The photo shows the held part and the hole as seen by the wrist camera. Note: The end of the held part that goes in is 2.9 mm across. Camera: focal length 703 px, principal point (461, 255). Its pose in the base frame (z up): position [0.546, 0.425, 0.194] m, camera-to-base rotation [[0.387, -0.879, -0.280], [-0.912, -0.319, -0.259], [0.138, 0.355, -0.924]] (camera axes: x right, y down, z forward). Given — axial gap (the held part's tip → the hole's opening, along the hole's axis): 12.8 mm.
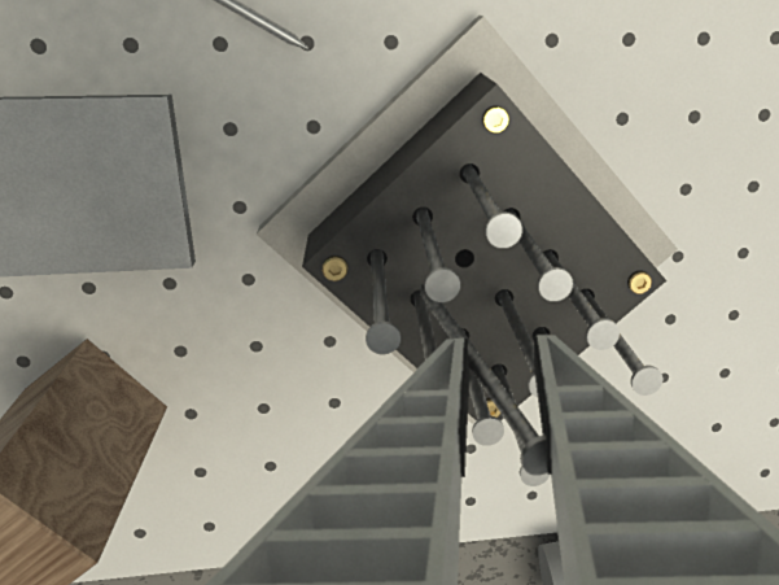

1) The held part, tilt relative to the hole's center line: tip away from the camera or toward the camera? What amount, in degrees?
Toward, 4.7°
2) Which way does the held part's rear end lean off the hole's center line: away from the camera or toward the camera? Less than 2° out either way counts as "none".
Away
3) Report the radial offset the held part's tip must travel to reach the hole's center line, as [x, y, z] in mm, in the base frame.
[5.3, -10.5, 0.0]
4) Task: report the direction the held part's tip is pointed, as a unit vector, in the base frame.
[-0.05, 0.20, -0.98]
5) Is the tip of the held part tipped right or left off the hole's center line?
Left
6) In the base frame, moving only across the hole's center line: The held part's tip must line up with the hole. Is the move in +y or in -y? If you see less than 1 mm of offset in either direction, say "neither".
-y
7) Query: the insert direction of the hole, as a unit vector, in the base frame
[0.00, 0.00, -1.00]
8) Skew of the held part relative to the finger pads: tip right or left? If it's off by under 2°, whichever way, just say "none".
Left
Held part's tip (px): (421, 284)
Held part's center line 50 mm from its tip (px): (508, 408)
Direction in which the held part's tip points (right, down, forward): [-0.33, -0.37, 0.87]
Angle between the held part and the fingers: 21.6°
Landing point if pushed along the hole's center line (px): (416, 263)
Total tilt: 11.6°
